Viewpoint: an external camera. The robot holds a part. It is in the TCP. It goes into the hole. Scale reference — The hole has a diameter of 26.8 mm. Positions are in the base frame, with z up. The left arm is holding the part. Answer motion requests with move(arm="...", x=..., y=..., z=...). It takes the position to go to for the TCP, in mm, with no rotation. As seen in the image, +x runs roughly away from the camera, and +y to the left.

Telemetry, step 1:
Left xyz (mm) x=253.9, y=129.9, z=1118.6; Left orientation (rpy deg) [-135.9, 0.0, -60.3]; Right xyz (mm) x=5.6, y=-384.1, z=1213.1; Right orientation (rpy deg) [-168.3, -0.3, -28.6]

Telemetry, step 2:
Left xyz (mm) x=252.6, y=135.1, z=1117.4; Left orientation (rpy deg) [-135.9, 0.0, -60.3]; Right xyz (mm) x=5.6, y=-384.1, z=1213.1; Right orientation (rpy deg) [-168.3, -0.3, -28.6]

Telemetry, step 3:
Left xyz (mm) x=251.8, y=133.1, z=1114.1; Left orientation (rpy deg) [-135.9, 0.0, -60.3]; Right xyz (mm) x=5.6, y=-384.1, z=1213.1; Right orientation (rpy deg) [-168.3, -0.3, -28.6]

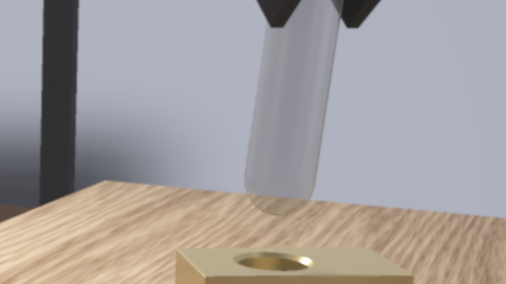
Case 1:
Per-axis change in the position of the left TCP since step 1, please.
x=-2.1, y=3.2, z=-4.5
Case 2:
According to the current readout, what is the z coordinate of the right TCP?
1213.1
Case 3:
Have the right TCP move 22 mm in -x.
move(arm="right", x=-16.4, y=-384.1, z=1213.1)
